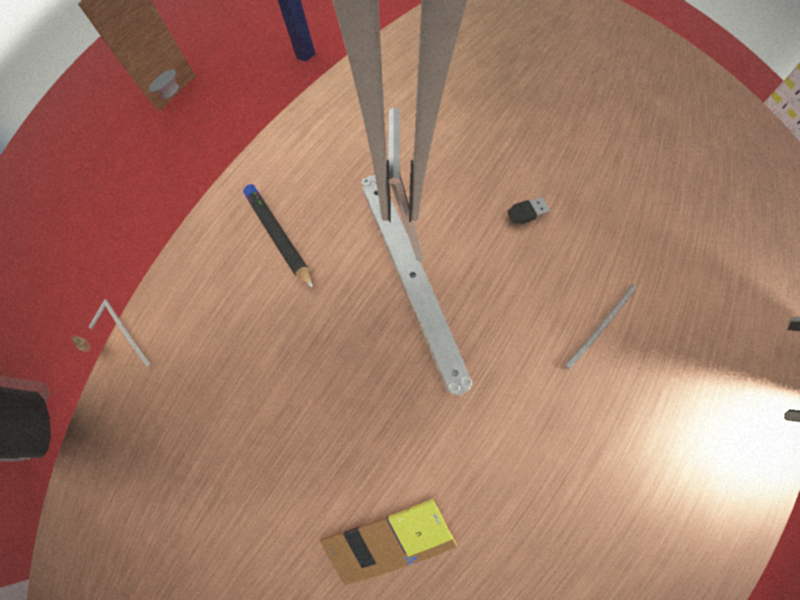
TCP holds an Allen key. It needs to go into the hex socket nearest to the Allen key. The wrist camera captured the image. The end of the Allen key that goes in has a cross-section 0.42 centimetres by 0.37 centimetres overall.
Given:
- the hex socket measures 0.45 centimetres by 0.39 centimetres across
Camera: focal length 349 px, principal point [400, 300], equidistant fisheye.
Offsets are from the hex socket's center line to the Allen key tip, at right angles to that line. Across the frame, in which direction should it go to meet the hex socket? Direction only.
left
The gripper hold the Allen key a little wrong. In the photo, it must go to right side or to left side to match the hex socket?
Left side
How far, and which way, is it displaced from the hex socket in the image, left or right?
3.8 mm right
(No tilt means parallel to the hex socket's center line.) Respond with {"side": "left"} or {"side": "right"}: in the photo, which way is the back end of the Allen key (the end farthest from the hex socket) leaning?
{"side": "left"}
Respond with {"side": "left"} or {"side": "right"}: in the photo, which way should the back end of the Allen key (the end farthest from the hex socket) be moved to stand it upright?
{"side": "right"}
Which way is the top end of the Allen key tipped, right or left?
It's tipped left.
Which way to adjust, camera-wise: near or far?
Near.
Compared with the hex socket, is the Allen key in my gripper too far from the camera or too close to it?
It's too far from the camera.
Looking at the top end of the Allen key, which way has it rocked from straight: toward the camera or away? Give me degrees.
Toward the camera, 3°
